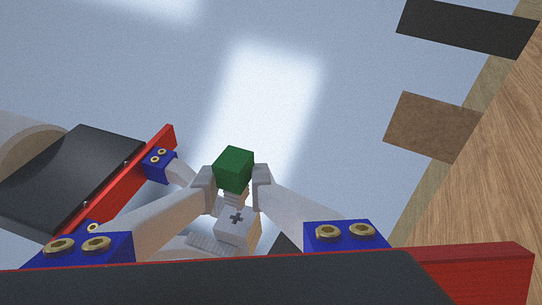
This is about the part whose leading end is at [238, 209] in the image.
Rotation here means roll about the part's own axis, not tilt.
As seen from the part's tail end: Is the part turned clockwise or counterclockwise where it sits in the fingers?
clockwise
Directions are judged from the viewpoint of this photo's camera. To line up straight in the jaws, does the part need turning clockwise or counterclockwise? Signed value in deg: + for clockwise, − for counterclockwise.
-26
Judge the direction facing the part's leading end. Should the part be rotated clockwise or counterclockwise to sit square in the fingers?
clockwise
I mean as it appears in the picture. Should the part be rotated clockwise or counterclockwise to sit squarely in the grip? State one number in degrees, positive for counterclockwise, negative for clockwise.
26
